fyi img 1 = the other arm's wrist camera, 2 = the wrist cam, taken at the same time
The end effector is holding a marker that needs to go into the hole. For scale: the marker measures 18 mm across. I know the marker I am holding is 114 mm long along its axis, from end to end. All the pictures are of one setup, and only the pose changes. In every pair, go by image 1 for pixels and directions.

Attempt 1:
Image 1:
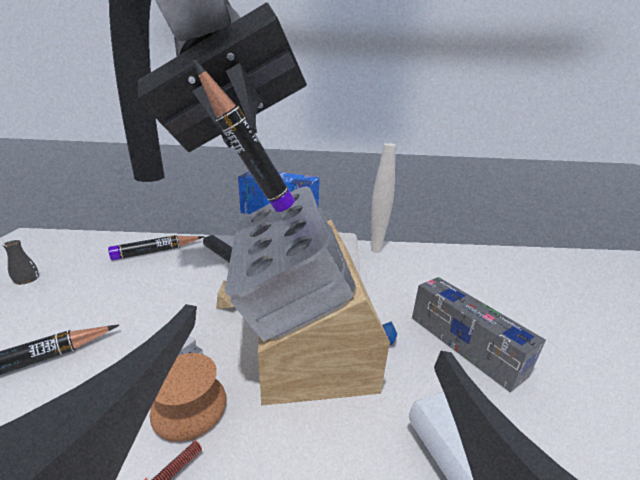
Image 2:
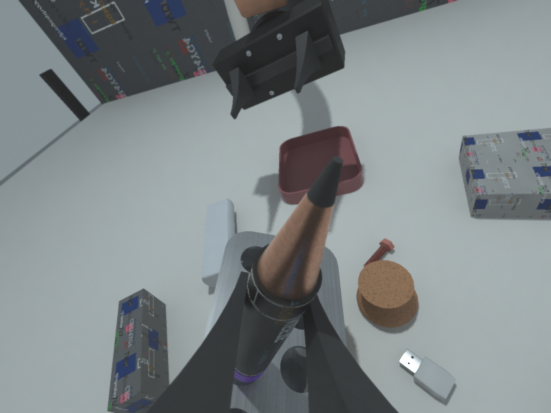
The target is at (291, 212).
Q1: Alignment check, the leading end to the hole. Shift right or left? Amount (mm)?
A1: Right, 1.3 mm

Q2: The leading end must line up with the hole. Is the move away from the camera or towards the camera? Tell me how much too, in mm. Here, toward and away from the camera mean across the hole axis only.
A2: Towards, 1.2 mm
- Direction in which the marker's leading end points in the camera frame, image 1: [0.45, 0.75, 0.48]
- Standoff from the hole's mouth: 7.0 mm

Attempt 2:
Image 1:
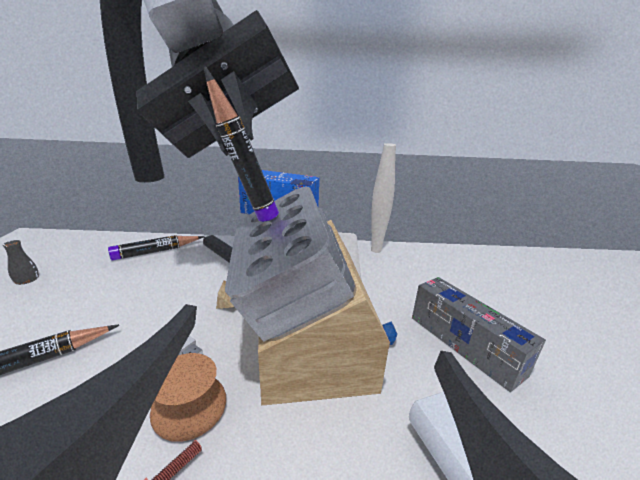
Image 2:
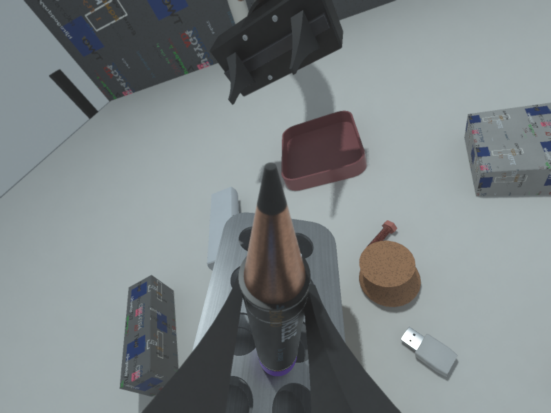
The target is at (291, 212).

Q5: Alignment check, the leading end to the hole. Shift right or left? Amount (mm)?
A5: Right, 17.2 mm

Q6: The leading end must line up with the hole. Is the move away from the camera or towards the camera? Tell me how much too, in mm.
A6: Towards, 11.4 mm
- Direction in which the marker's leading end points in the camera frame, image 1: [0.30, 0.83, 0.46]
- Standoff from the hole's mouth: 3.0 mm

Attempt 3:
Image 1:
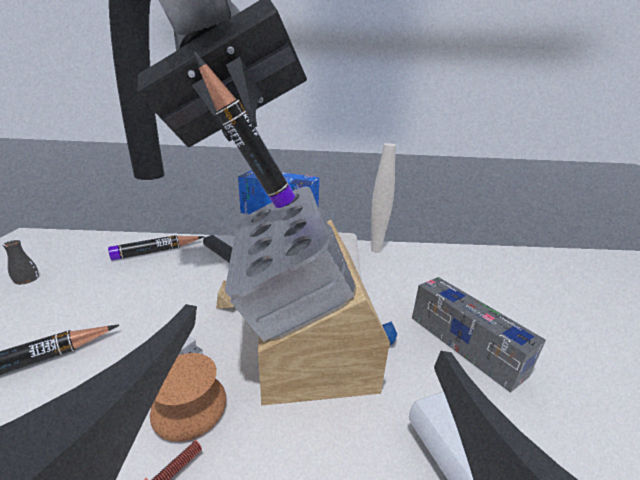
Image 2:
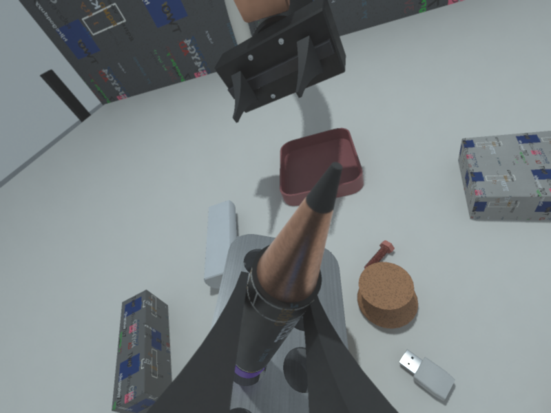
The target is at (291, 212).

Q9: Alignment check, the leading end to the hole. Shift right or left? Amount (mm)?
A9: Left, 0.4 mm
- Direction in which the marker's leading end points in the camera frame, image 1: [0.45, 0.76, 0.46]
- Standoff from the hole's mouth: 10.2 mm
